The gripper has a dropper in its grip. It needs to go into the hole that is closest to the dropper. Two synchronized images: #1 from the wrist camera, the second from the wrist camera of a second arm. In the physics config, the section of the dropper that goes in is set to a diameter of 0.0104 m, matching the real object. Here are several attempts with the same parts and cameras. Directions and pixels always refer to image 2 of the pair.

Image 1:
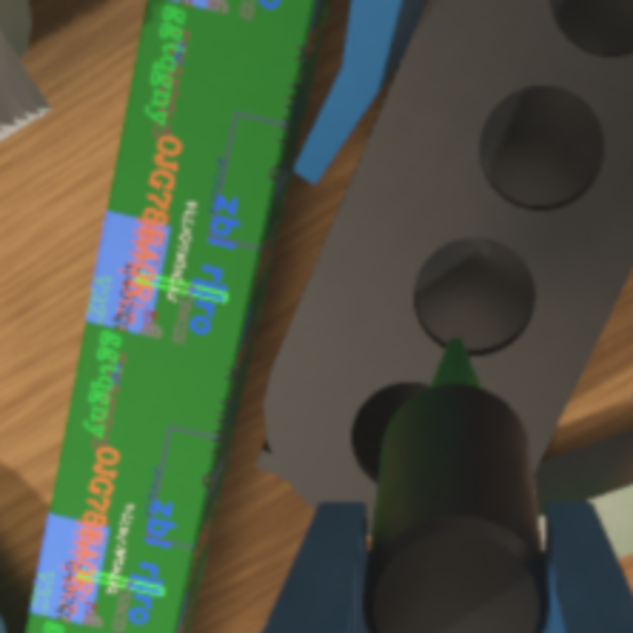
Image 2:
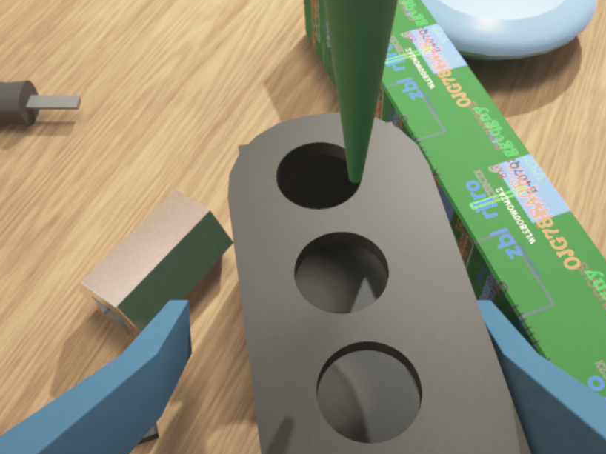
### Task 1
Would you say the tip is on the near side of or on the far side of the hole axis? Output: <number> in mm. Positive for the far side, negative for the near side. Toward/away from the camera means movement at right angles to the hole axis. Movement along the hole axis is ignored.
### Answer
1.7

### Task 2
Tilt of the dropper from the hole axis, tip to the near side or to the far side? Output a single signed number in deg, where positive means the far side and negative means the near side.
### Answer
0

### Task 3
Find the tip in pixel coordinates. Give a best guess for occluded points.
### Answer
(355,177)

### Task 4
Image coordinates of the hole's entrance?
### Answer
(341,271)

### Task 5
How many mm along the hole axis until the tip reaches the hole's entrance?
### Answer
26.3 mm

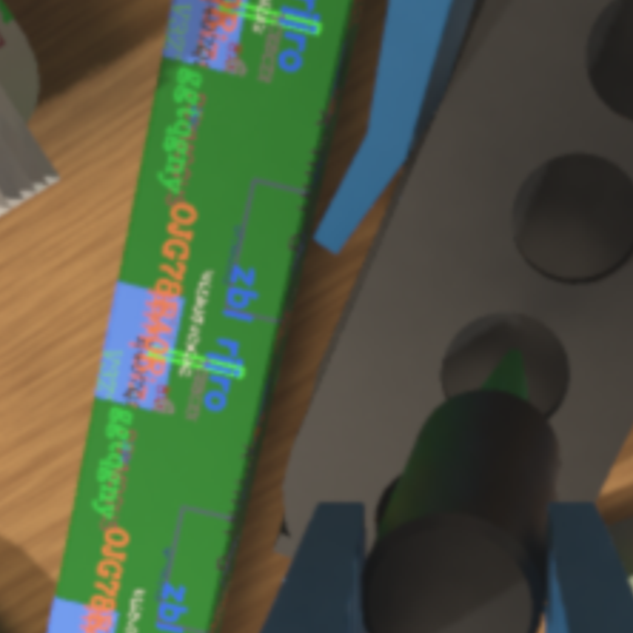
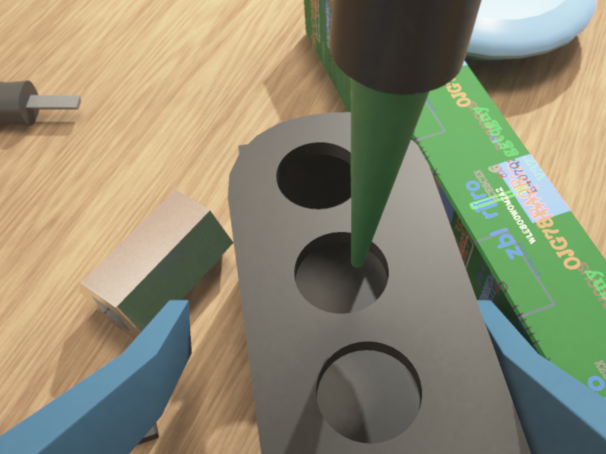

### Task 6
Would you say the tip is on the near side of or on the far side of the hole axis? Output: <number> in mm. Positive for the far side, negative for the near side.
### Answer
-5.1

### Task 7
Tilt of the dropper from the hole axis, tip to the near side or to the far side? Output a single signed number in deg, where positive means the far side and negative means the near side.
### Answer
-3

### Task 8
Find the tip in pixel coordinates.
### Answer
(357,262)

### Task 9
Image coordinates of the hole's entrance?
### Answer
(341,271)

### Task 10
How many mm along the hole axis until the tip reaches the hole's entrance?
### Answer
11.8 mm

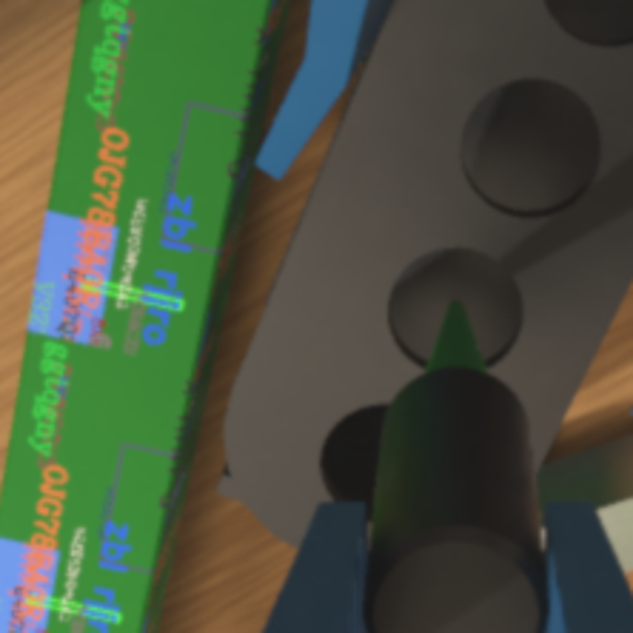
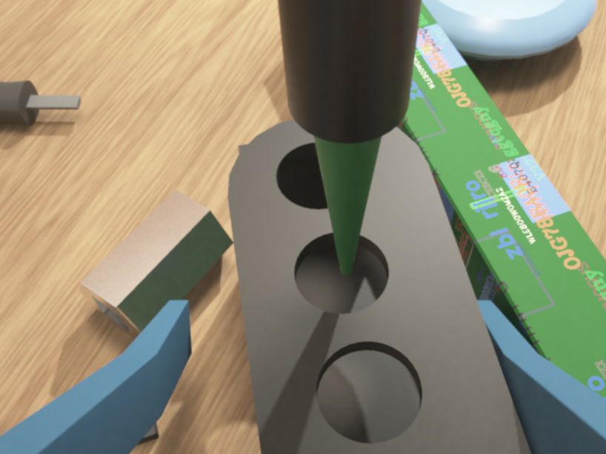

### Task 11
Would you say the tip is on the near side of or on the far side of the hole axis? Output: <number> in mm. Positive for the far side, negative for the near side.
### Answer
-1.4

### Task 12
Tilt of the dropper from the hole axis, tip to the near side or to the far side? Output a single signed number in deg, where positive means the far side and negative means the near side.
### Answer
0

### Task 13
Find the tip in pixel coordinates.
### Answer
(346,270)

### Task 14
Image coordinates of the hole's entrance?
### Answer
(341,271)

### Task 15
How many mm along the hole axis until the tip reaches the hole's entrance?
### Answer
2.7 mm

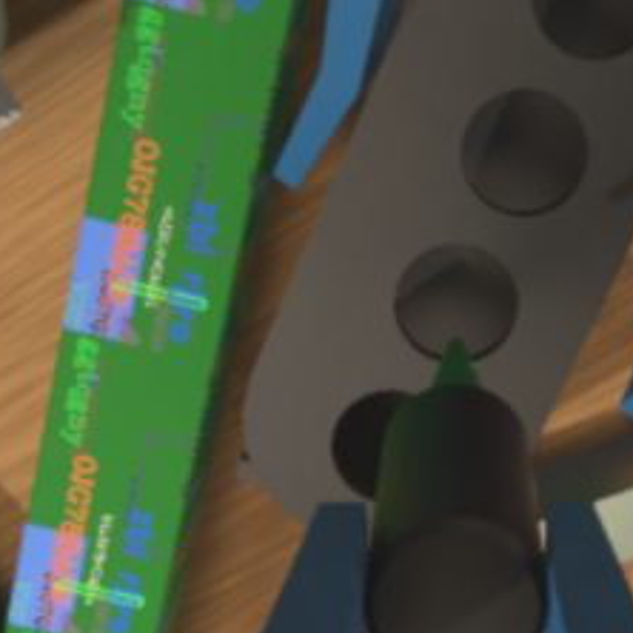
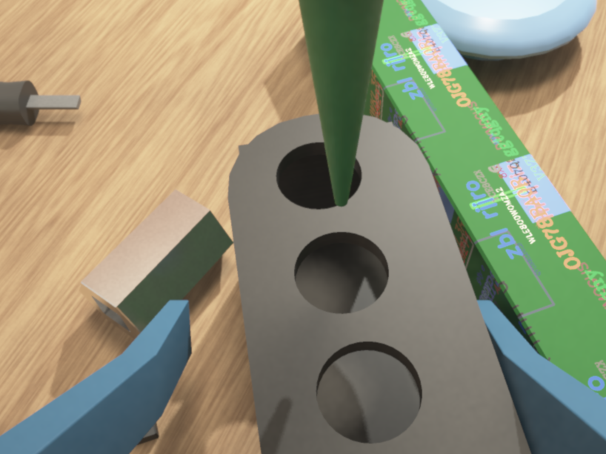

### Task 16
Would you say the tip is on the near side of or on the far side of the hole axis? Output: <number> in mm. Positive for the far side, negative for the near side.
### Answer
0.0

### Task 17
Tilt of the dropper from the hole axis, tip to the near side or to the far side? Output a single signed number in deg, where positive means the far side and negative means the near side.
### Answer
0

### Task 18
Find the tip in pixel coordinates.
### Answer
(341,201)

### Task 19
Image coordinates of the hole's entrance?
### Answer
(341,271)

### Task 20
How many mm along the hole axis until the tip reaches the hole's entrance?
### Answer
22.2 mm
